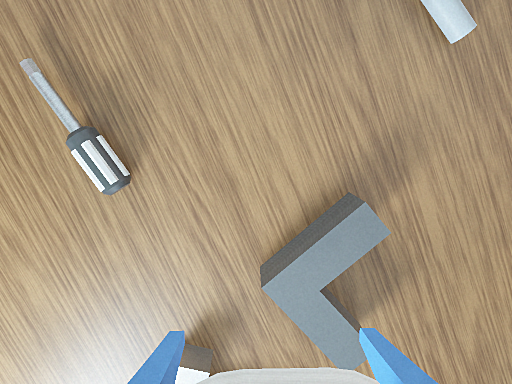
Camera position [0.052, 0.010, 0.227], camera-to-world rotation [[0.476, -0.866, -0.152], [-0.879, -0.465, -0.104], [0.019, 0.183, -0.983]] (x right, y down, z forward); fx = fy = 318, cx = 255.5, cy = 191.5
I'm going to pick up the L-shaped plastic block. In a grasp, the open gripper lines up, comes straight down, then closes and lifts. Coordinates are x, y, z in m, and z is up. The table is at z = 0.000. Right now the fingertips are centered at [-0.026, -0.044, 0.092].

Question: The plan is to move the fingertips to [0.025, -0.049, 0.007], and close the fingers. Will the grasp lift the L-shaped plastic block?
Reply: No.
